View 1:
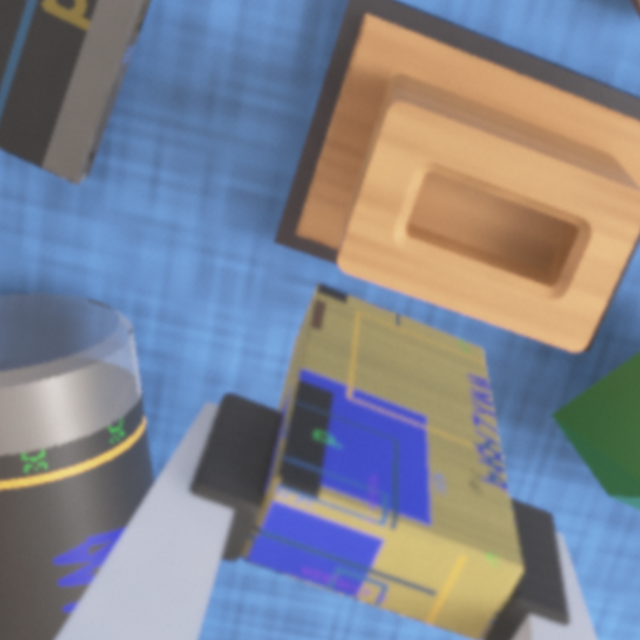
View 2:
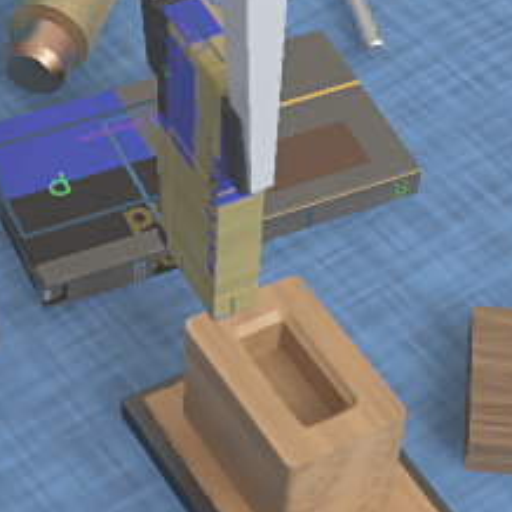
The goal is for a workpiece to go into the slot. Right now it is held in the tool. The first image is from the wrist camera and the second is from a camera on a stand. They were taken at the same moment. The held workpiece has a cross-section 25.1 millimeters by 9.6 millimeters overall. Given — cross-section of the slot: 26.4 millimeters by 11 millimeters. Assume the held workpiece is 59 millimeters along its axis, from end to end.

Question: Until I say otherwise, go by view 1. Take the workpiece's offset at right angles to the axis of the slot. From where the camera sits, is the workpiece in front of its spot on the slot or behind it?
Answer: behind
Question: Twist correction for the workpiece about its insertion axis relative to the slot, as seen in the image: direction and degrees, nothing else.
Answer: counterclockwise 3°
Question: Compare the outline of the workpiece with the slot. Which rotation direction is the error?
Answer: Clockwise
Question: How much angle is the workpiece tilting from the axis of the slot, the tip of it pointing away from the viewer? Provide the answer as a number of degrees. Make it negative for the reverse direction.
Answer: 0
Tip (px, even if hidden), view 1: (389, 343)
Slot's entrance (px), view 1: (492, 233)
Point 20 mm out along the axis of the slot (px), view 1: (503, 271)
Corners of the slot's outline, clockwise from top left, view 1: (426, 171), (583, 229), (555, 292), (402, 237)
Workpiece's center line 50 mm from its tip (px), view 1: (384, 520)
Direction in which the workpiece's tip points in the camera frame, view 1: [-0.03, -0.46, 0.89]
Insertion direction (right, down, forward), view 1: [-0.03, -0.46, 0.89]
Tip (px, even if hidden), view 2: (206, 272)
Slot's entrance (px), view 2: (293, 367)
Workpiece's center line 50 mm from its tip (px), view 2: (212, 79)
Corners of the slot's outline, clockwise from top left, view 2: (237, 334), (282, 314), (350, 401), (304, 422)
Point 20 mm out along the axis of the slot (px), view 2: (299, 302)
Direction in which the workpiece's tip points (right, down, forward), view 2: [0.01, 0.62, 0.79]
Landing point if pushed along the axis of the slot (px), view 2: (204, 353)
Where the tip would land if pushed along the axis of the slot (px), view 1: (391, 288)
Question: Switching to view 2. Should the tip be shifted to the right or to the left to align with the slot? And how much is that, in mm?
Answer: Right, 18 mm
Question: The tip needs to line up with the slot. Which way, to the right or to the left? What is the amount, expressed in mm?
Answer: Right, 18 mm
